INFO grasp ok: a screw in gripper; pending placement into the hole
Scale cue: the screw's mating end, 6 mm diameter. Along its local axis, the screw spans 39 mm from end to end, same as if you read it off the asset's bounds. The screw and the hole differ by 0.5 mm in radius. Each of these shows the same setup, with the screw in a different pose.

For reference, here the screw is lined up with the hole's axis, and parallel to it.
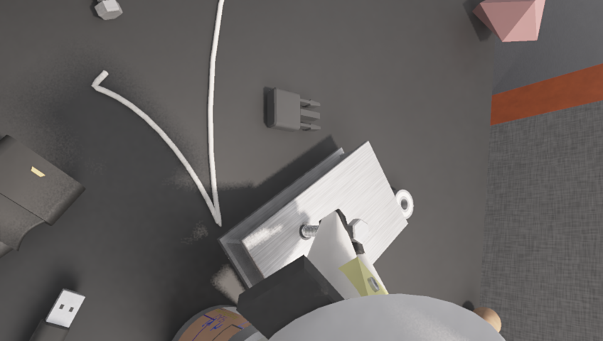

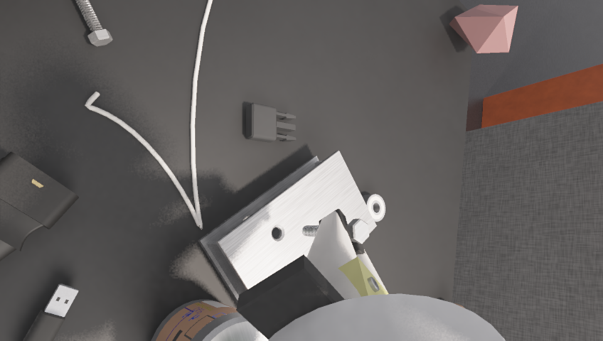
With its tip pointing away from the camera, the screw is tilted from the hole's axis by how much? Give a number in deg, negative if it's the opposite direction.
0
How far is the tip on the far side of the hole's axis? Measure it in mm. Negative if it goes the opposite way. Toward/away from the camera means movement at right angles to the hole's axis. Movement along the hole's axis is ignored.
-1
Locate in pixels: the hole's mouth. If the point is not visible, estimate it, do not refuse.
[277, 233]
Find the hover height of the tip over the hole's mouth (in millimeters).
27 mm

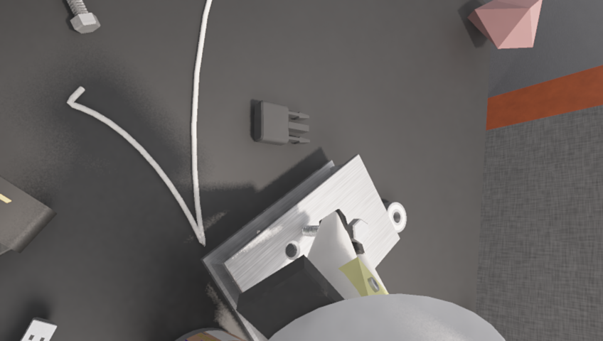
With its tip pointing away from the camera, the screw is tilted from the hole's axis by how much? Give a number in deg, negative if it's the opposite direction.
0
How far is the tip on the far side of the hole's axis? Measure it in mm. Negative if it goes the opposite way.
+8
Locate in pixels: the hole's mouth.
[292, 250]
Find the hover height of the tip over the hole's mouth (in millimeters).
0 mm

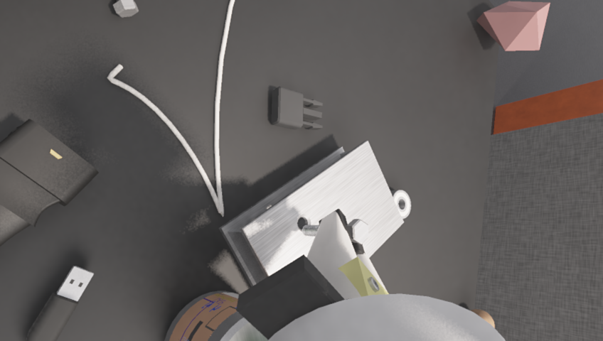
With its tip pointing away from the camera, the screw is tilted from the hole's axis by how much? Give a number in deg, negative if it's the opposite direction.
0
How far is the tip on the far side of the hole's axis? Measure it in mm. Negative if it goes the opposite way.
-4
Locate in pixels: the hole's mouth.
[304, 223]
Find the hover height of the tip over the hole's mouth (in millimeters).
7 mm

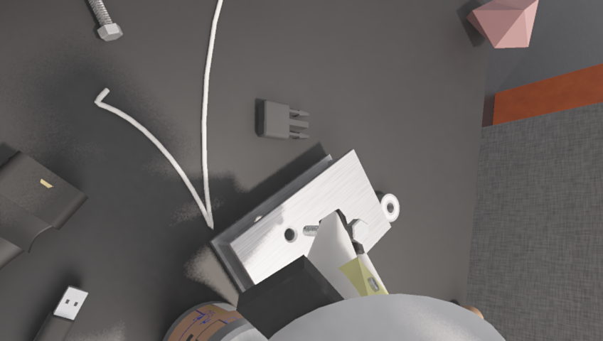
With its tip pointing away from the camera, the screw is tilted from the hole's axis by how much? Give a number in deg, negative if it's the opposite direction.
0
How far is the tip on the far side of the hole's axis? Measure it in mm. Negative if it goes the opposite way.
-3
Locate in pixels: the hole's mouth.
[290, 234]
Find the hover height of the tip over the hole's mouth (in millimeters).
18 mm

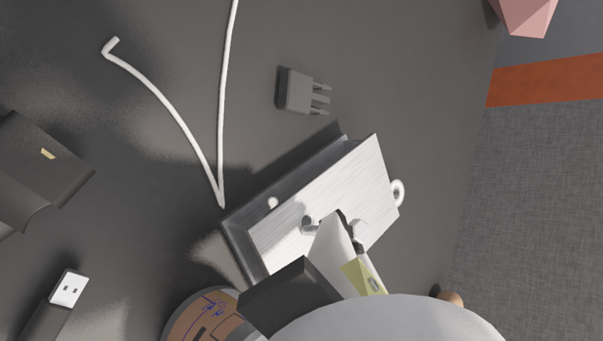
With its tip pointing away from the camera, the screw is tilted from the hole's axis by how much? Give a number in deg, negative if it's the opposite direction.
+7
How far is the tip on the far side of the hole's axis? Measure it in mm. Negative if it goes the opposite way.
-1
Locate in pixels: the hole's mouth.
[308, 221]
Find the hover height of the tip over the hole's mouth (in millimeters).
1 mm

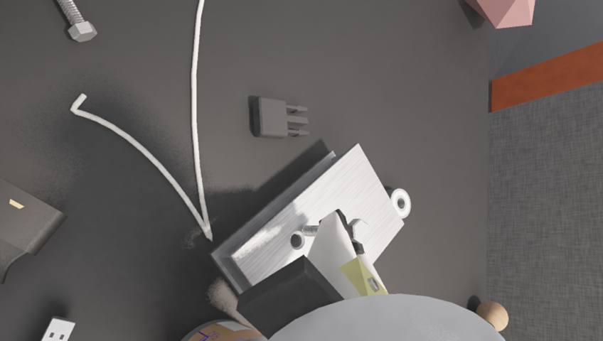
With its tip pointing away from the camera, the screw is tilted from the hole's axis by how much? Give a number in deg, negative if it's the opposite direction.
-2
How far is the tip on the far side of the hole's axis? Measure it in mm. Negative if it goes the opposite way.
+4
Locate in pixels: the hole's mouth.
[297, 240]
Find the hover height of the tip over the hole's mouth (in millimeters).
2 mm

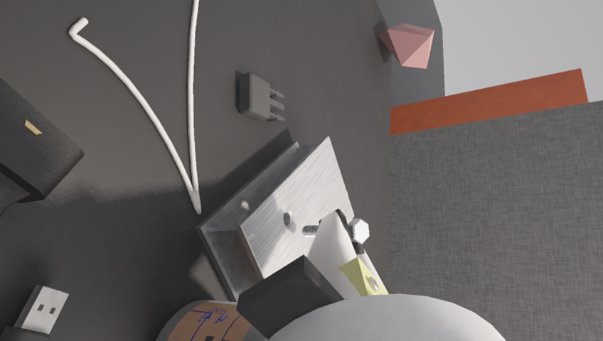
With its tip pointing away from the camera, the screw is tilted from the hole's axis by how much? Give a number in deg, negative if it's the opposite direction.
+22
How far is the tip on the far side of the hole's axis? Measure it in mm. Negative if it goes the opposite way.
+6
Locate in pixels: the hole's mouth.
[288, 218]
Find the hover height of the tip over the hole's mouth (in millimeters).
6 mm
